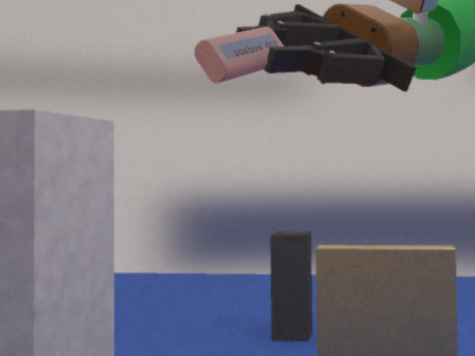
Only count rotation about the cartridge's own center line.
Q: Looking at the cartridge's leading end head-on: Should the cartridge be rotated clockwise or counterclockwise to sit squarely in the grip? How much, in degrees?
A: 31.0° counterclockwise
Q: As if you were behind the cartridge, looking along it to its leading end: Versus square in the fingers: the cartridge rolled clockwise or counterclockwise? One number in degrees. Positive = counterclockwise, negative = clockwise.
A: 31.0
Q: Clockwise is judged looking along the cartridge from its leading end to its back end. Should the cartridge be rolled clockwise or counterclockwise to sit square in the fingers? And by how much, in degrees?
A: 31.0° counterclockwise
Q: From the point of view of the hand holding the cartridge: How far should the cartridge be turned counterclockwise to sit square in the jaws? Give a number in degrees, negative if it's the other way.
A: -31.0
